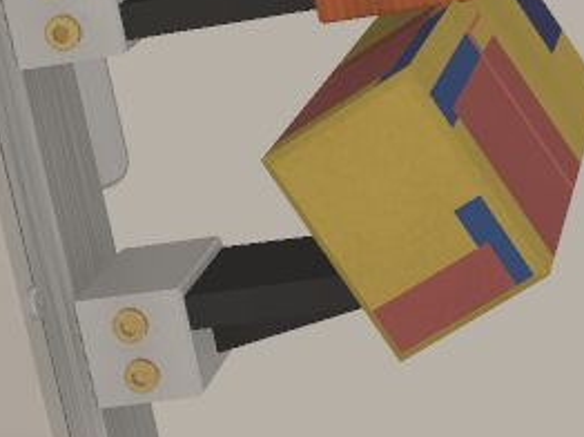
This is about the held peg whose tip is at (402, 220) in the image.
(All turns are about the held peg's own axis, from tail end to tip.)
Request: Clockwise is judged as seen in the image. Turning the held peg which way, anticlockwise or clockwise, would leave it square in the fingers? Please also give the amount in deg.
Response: clockwise, 23.5 degrees

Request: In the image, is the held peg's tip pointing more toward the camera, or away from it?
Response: toward
